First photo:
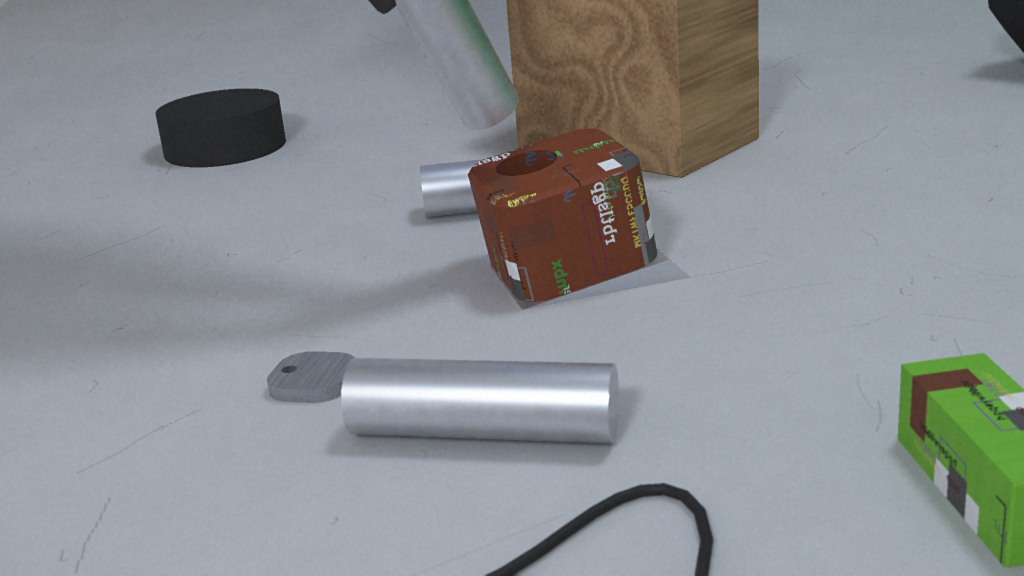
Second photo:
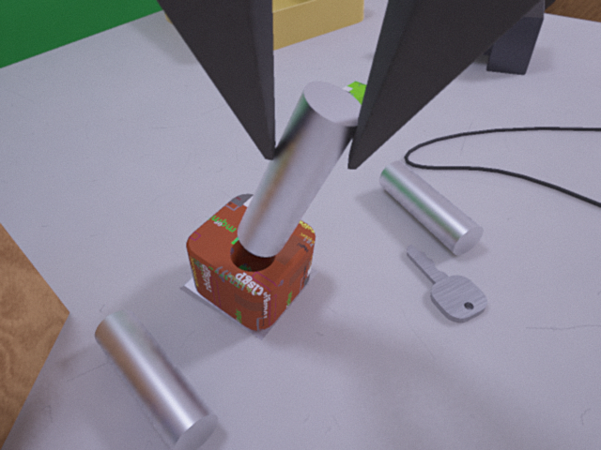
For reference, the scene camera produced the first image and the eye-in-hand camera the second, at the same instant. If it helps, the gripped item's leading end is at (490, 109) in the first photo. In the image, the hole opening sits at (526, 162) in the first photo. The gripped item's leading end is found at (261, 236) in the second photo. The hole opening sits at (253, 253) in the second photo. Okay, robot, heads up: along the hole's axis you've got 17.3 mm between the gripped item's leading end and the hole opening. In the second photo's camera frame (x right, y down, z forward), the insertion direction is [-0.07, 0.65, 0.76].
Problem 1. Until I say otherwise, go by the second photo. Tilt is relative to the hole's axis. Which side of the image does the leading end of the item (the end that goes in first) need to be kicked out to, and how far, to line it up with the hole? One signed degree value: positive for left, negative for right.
-19°
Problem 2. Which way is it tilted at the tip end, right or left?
left
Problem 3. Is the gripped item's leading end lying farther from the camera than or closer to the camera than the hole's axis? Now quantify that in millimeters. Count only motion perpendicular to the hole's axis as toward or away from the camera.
closer, 6 mm
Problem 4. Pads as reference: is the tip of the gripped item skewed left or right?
left
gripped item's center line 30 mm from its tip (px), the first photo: (442, 21)
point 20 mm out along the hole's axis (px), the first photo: (510, 96)
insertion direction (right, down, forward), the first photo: [0.22, 0.88, 0.43]
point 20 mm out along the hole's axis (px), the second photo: (252, 219)
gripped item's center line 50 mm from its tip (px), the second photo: (320, 129)
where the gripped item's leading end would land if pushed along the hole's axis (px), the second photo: (261, 264)
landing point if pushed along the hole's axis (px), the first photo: (504, 166)
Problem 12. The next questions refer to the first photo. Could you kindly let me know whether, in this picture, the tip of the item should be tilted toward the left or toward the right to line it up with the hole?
The tip should be tilted toward the left.
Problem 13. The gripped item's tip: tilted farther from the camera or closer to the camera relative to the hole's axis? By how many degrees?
farther, 14°
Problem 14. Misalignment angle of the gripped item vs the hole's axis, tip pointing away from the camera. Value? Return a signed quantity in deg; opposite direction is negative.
14
